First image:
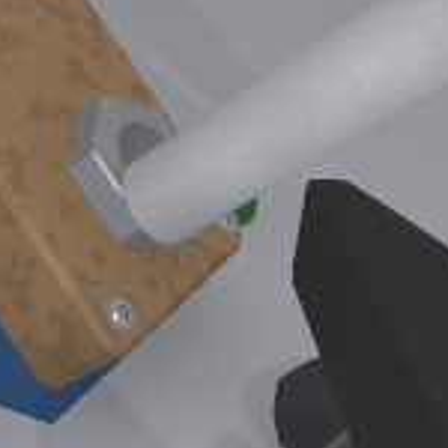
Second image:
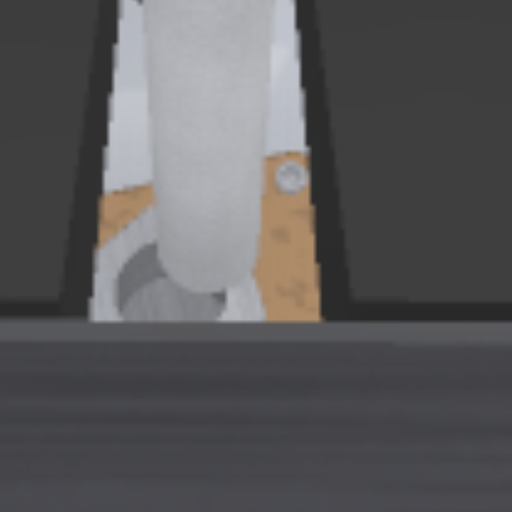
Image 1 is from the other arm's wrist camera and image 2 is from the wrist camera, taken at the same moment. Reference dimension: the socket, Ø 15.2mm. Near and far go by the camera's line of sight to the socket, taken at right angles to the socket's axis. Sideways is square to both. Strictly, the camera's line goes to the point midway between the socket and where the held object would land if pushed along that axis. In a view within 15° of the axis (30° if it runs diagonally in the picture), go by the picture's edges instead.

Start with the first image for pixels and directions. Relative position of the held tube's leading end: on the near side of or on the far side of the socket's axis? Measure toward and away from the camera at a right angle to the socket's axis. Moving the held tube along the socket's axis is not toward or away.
Near side
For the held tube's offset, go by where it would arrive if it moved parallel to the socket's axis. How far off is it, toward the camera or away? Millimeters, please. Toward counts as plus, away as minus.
+6.3 mm
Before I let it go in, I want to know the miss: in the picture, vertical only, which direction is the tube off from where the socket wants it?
Down
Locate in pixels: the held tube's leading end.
(155, 202)
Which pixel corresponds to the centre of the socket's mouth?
(152, 165)
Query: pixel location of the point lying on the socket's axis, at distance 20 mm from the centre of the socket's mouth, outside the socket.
(247, 103)
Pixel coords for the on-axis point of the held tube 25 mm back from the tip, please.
(279, 126)
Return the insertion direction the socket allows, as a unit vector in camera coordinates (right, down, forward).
[-0.60, 0.40, 0.69]
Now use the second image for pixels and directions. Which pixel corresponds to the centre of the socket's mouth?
(170, 290)
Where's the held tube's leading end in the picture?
(208, 245)
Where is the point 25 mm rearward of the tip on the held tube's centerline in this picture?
(208, 148)
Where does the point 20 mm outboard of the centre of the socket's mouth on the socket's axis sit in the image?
(167, 218)
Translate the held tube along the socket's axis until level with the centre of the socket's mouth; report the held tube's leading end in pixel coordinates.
(208, 247)
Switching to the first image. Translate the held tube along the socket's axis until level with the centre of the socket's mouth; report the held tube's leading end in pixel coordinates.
(152, 204)
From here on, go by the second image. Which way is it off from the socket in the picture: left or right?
Right
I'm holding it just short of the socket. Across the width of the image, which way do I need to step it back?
To the left.
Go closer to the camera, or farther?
Closer.
